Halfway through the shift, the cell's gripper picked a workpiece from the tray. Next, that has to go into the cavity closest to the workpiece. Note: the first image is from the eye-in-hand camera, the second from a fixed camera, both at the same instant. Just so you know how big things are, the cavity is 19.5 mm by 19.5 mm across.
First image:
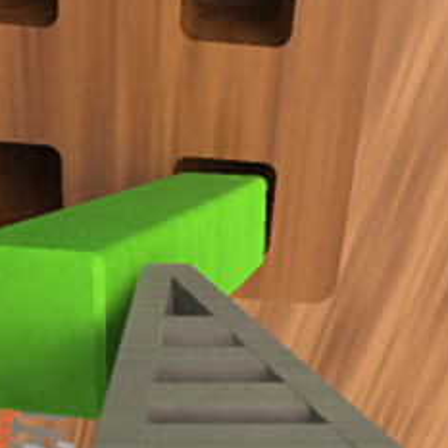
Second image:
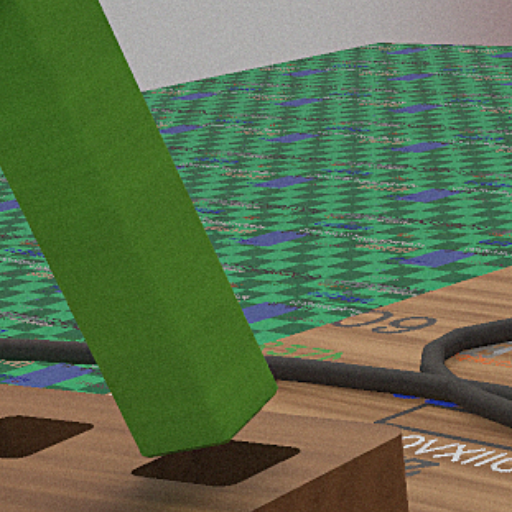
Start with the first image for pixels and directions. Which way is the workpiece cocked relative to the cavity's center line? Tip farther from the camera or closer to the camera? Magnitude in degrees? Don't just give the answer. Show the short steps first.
Tip at (221, 219)
50 mm back along its center line: (128, 272)
If it were straight, that would be at (212, 360)
The difference has a component of 72.4 px closer to the camera
At about 6.68 px/mm, that's 72.4 / 6.68 = 10.8 mm
Its rear end leans asin(10.8 / 50) = 12° that way, so its tip points farther from the camera
Answer: Farther, 12°

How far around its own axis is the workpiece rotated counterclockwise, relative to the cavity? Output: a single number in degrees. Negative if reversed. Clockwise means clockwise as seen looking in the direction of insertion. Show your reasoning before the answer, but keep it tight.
Across its tip, its midline runs from (221, 259) to (222, 178)
Matched to the cavity, that would run from (217, 259) to (225, 178)
So it's rolled about 5° counterclockwise
Answer: 5

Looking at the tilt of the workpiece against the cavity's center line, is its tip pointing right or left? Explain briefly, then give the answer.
Tip at (221, 219)
50 mm back along its center line: (128, 272)
If it were straight, that would be at (212, 360)
The difference has a component of 88.3 px left
At about 7.64 px/mm, that's 88.3 / 7.64 = 11.6 mm
Its rear end leans asin(11.6 / 50) = 13° that way, so its tip points right
Answer: Right
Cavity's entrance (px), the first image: (222, 208)
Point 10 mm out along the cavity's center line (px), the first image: (221, 228)
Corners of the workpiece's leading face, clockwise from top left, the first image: (182, 176), (262, 180), (260, 262), (182, 256)
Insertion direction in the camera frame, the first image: [0.00, -0.49, 0.87]
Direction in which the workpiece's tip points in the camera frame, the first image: [0.22, -0.26, 0.94]
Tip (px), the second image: (212, 425)
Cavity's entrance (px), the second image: (216, 461)
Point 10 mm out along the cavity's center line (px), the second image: (209, 396)
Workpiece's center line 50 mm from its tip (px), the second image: (64, 116)
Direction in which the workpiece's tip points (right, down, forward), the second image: [0.39, 0.87, 0.31]
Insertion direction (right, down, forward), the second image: [0.09, 0.96, 0.26]
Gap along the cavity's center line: 5.5 mm
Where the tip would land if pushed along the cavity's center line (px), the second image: (216, 461)
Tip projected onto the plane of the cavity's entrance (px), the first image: (222, 208)

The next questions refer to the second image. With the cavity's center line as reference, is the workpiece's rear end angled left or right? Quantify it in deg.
Left, 18°

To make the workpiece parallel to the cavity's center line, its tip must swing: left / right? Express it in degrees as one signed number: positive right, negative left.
-18
